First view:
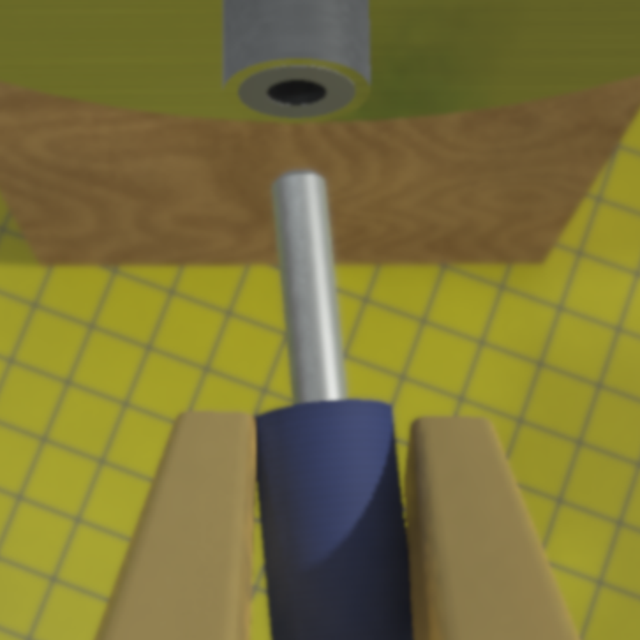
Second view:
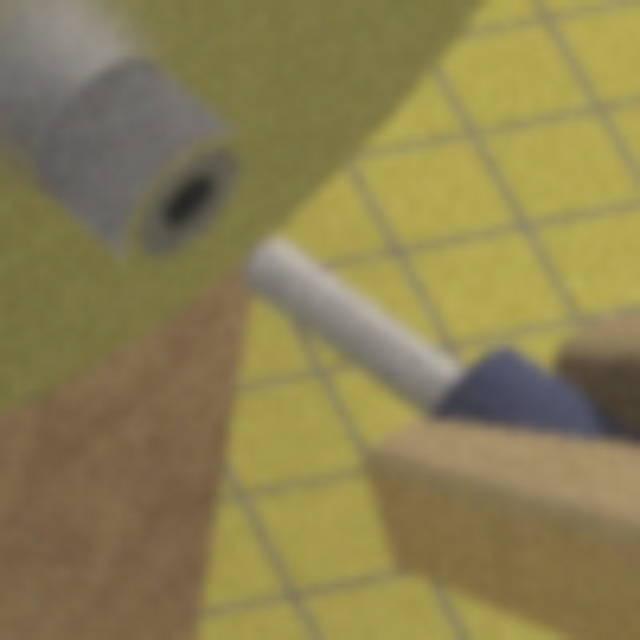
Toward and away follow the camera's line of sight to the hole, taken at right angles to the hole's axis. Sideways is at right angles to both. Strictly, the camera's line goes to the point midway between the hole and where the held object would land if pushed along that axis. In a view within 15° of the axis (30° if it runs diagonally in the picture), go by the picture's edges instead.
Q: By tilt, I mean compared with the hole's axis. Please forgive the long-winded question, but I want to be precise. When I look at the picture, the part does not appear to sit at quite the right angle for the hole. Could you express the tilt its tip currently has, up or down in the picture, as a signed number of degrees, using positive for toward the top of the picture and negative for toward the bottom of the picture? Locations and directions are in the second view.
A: -4°

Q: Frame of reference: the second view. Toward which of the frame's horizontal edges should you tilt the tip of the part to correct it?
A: Toward the top edge

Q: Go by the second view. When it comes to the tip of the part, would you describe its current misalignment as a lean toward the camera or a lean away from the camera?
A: Toward
